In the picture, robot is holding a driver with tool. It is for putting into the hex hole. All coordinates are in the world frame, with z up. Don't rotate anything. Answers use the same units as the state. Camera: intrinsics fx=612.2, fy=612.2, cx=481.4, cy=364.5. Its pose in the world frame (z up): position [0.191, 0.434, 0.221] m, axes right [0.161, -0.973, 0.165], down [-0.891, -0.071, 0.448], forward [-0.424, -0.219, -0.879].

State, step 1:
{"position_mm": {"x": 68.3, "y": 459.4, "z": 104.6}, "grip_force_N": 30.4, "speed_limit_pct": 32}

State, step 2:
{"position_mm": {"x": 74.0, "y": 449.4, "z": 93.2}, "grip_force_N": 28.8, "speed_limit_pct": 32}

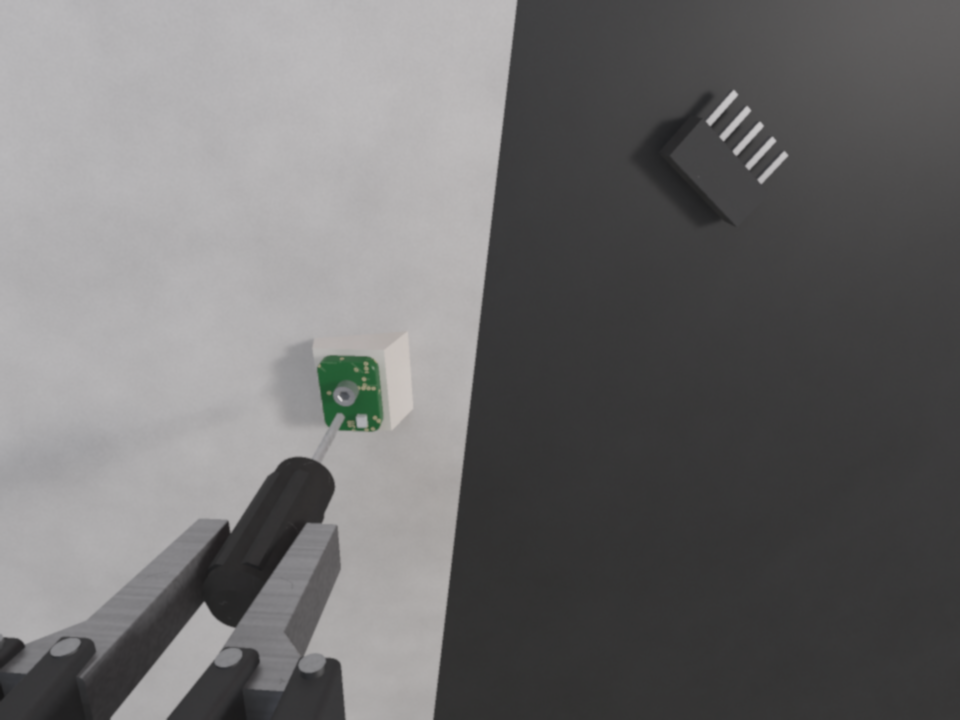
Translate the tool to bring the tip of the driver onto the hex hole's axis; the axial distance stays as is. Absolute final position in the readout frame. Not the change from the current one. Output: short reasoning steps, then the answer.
Now at {"x": 74.0, "y": 449.4, "z": 93.2}
Move by {"x": 2.3, "y": 1.6, "z": -0.3}
x: 74.0 + 2.3 = 76.3
y: 449.4 + 1.6 = 451.0
z: 93.2 - 0.3 = 92.9
Final answer: {"x": 76.3, "y": 451.0, "z": 92.9}
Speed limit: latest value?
32%
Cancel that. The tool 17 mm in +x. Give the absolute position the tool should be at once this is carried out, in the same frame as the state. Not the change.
{"x": 91.0, "y": 449.4, "z": 93.2}
